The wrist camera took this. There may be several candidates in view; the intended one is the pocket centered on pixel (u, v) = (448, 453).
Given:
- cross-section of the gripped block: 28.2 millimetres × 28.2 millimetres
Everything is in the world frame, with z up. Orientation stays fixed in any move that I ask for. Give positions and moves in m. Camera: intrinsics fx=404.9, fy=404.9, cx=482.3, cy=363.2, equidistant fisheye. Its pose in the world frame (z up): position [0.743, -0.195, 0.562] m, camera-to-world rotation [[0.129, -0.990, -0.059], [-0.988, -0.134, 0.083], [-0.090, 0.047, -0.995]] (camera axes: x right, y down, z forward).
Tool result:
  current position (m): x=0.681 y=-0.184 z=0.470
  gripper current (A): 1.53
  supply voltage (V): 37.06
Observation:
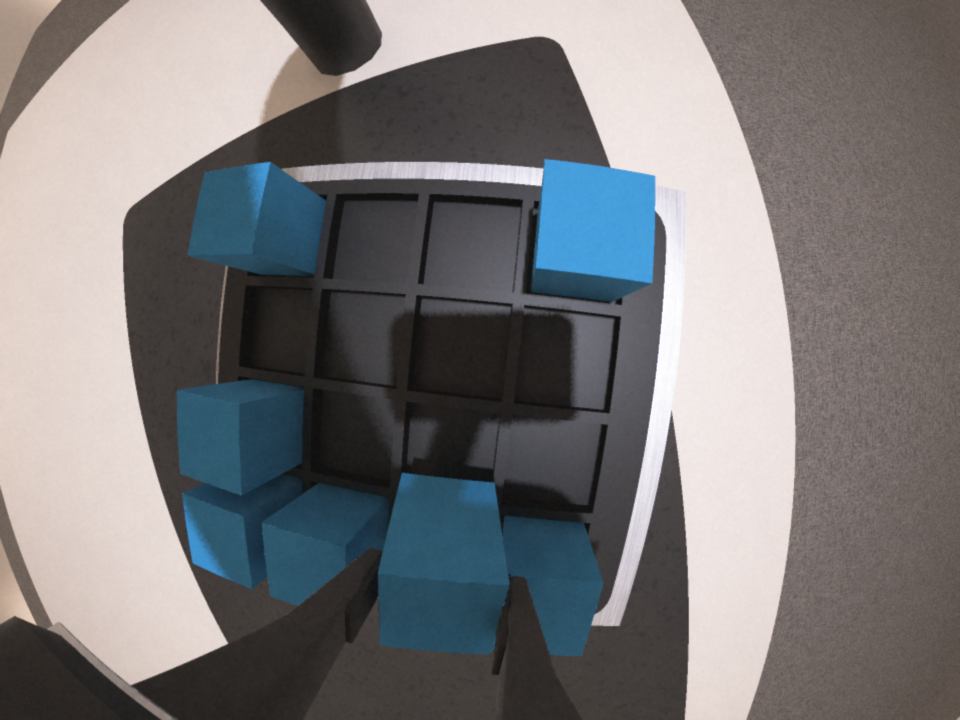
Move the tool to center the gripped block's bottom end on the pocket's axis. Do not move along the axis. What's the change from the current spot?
x=0.018 y=0.002 z=0.000
